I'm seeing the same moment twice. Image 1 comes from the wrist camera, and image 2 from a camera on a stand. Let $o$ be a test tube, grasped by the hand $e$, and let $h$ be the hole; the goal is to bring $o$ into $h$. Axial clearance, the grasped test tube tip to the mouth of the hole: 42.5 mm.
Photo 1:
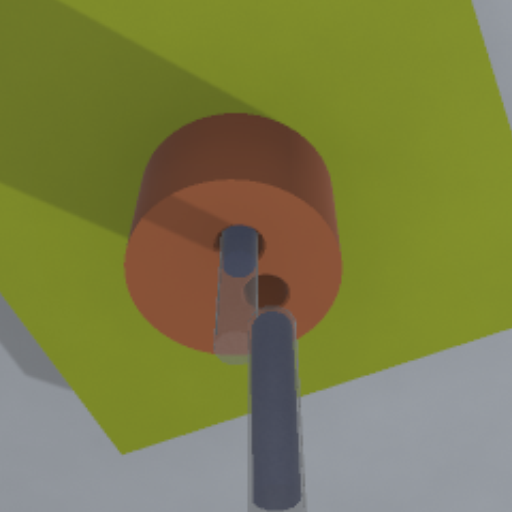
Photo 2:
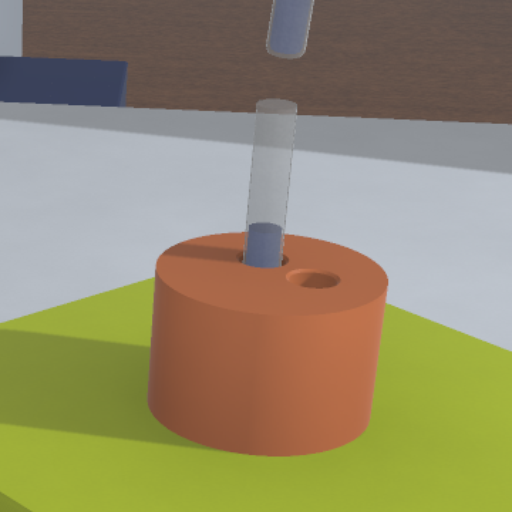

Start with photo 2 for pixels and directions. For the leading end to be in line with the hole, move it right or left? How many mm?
Right, 11 mm
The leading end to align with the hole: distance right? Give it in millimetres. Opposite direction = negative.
11
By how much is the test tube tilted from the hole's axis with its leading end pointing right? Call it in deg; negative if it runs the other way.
-4.0
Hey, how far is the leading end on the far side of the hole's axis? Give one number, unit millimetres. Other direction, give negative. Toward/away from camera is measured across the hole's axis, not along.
24
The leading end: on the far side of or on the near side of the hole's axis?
Far side
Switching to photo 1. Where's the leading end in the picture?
(272, 320)
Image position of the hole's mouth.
(265, 293)
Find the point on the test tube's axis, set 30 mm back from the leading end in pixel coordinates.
(276, 464)
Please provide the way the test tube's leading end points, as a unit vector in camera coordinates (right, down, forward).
[-0.06, -0.64, 0.76]
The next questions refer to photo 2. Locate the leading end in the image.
(284, 52)
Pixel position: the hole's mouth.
(313, 278)
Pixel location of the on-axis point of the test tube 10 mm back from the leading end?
(292, 7)
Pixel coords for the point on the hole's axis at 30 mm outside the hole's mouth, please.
(328, 143)
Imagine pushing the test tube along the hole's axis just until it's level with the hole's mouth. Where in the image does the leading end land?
(267, 236)
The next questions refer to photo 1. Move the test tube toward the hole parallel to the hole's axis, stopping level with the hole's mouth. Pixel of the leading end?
(270, 196)
